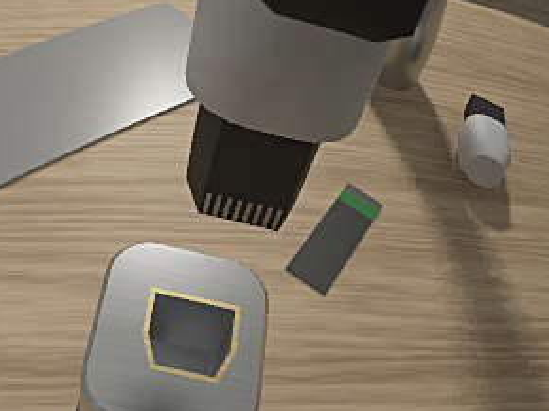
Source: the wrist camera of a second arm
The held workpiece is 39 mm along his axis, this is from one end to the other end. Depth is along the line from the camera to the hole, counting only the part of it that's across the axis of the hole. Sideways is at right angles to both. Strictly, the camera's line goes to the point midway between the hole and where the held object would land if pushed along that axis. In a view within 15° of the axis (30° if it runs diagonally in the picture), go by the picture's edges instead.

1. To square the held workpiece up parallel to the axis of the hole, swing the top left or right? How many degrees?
0°

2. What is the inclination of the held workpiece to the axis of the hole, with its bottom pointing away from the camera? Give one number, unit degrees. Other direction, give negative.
0

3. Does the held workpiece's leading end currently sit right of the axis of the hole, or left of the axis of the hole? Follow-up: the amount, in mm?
left, 0.1 mm

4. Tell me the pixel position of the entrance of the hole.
(190, 335)

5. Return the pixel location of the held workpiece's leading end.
(241, 183)

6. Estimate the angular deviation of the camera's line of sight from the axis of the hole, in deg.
33°

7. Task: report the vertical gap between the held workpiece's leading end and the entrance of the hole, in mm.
38.1 mm

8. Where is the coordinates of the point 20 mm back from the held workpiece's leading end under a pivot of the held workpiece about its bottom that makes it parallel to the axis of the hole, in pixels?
(280, 57)

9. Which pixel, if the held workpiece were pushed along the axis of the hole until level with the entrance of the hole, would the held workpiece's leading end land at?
(190, 334)
